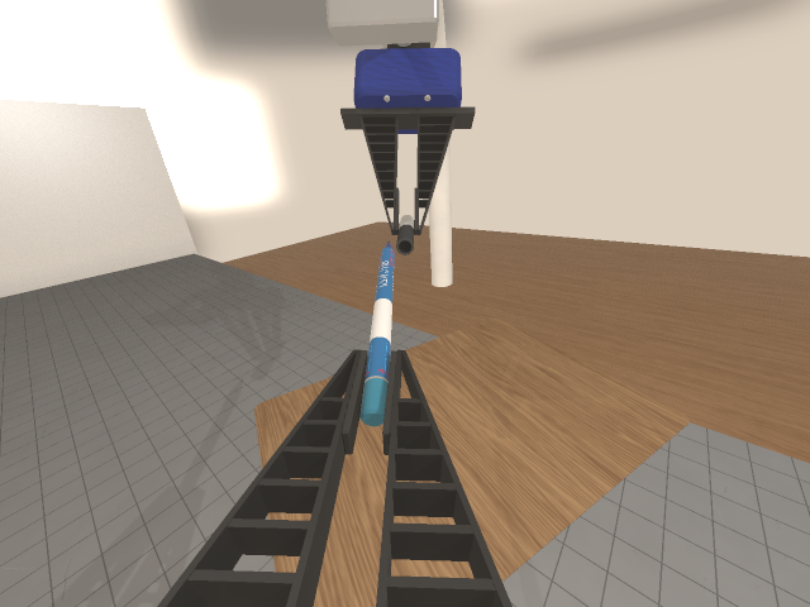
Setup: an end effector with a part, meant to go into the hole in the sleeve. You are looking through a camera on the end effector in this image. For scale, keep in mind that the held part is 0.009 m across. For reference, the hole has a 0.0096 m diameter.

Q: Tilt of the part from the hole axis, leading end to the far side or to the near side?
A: Near side
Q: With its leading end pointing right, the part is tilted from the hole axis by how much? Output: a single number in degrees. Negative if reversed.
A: -3
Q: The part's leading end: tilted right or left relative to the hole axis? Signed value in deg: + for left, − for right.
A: 3
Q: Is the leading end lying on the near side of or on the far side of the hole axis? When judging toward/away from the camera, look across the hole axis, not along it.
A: Near side
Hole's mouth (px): [405, 246]
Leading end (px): [388, 241]
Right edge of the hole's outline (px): [411, 248]
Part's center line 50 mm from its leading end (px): [386, 274]
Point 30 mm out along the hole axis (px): [403, 262]
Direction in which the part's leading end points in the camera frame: [-0.01, -0.56, 0.83]
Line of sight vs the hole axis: 19°
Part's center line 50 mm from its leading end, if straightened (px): [382, 267]
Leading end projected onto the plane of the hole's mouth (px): [388, 240]
